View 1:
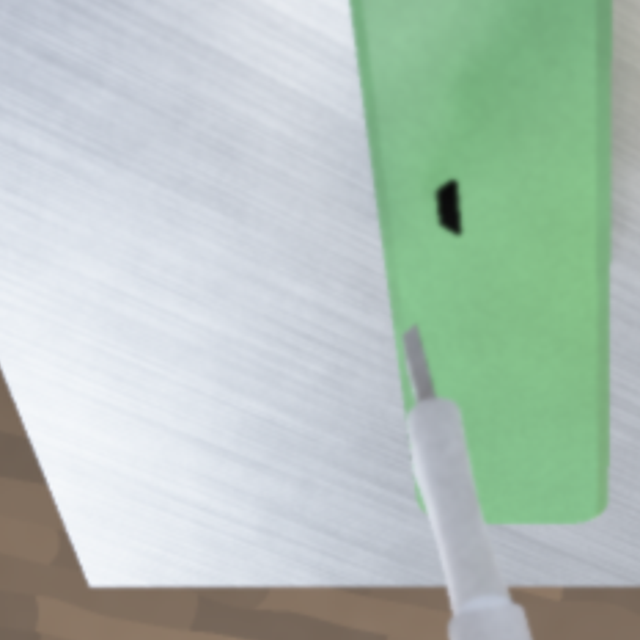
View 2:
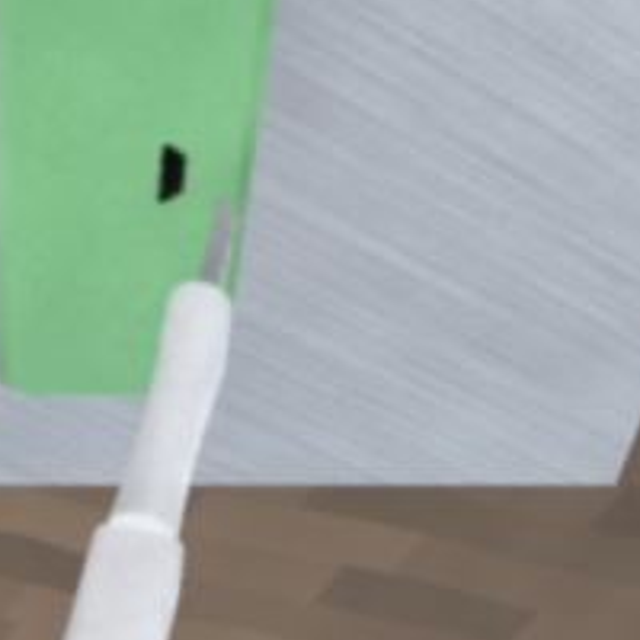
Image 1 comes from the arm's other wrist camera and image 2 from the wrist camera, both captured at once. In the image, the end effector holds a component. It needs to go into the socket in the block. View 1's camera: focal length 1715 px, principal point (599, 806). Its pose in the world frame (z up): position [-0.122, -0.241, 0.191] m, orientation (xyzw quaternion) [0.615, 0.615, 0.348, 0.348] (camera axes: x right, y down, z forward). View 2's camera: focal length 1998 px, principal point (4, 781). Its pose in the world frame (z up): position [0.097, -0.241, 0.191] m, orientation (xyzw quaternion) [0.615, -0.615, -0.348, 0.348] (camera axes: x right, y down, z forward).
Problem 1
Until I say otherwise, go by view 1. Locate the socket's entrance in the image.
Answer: (448, 207)
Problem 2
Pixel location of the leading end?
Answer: (411, 347)
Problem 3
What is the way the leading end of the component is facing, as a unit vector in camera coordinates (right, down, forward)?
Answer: [-0.24, -0.83, 0.50]
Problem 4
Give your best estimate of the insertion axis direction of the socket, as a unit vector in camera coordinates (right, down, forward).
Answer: [0.00, -0.86, 0.52]
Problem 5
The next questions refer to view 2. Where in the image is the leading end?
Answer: (226, 224)
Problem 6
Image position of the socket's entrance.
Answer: (172, 174)
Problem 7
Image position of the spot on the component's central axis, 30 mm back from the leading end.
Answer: (146, 528)
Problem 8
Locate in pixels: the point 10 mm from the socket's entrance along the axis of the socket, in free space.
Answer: (177, 263)
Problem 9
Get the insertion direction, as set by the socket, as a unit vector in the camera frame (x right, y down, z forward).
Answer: [0.00, -0.86, 0.52]
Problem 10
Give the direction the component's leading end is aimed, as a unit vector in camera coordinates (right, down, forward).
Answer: [0.24, -0.83, 0.50]
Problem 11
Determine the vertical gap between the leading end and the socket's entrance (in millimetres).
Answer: 12 mm
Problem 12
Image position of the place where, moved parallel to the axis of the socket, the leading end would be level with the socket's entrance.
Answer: (218, 118)
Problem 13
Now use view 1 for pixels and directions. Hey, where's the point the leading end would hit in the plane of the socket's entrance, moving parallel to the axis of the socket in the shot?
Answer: (418, 257)
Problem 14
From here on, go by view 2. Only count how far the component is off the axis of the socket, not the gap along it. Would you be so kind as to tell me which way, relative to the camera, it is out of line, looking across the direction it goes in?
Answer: Toward the camera
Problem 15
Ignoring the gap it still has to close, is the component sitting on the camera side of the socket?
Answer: Yes
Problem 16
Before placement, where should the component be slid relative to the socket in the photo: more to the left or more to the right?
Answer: It should be slid more to the left.
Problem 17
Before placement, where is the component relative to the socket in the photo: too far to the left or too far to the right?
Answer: It's too far to the right.
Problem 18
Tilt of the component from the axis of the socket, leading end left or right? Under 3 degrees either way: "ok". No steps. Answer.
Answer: Right
